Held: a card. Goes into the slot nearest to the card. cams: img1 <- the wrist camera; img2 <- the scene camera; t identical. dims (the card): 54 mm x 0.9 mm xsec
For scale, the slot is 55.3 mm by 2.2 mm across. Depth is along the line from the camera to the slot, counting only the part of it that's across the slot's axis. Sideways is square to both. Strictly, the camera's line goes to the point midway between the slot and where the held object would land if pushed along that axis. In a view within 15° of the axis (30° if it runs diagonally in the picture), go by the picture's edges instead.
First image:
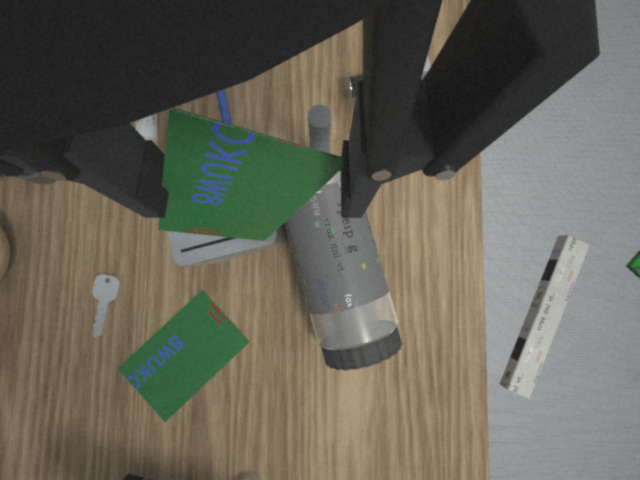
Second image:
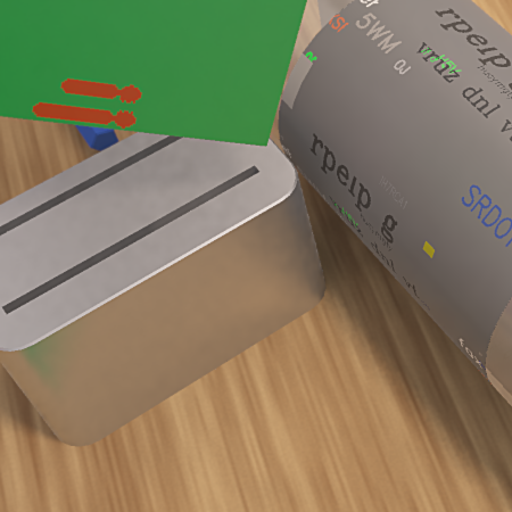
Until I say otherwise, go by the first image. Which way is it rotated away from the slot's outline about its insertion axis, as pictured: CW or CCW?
CW
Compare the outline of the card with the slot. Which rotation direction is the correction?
Counterclockwise
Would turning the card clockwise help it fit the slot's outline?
No.
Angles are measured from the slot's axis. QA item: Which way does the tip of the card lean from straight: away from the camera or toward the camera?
The tip leans 28° away from the camera.
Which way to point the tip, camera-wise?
Toward the camera.
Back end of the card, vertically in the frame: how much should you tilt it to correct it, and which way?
21°, down
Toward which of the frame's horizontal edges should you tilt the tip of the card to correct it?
Toward the top edge
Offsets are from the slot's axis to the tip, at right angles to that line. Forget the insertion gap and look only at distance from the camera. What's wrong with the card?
Too close to the camera.
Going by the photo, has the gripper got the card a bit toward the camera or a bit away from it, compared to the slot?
A bit toward the camera, 5.3 mm.
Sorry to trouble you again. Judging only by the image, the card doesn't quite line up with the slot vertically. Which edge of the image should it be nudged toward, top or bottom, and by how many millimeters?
Bottom, 1.9 mm
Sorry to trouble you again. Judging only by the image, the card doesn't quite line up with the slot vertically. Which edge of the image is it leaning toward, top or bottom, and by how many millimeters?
Top, 1.9 mm
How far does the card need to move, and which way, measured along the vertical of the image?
1.9 mm toward the bottom
